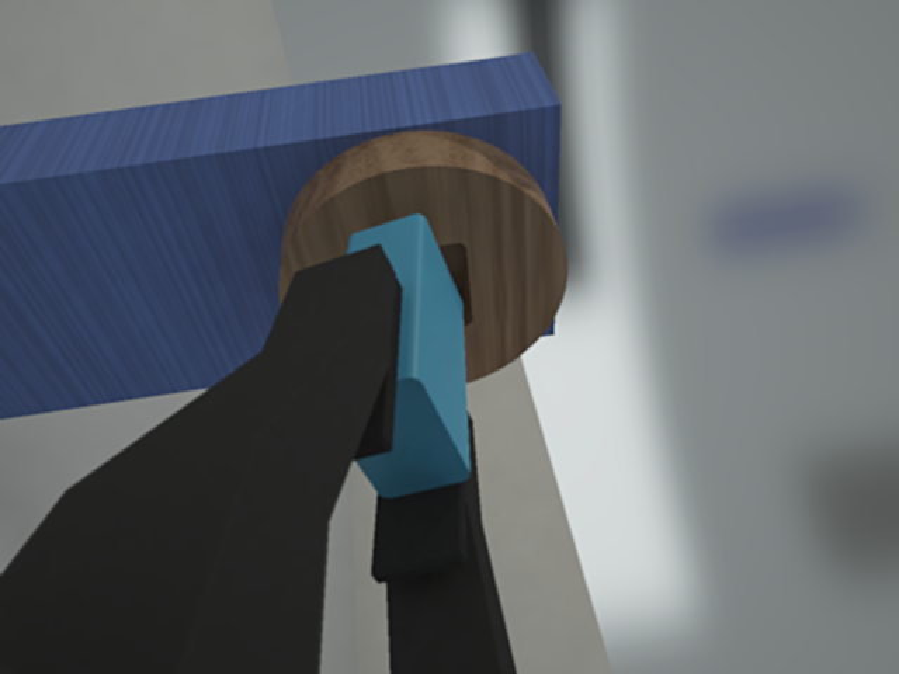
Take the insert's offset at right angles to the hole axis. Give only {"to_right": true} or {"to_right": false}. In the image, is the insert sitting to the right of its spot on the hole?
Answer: {"to_right": false}

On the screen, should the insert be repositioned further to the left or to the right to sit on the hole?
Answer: It should be repositioned further to the right.

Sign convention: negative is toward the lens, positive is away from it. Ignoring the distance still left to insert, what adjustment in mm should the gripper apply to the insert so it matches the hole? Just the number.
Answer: 14

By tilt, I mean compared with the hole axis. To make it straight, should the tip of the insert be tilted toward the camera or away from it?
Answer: The tip should be tilted 4° toward the camera.

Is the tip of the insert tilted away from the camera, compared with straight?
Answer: Yes

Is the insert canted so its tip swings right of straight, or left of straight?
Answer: Right

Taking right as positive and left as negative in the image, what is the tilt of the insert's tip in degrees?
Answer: 6°

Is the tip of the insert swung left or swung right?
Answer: It's swung right.

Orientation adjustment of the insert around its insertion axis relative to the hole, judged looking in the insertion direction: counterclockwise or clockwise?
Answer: clockwise

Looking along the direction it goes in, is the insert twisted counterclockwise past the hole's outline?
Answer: Yes.
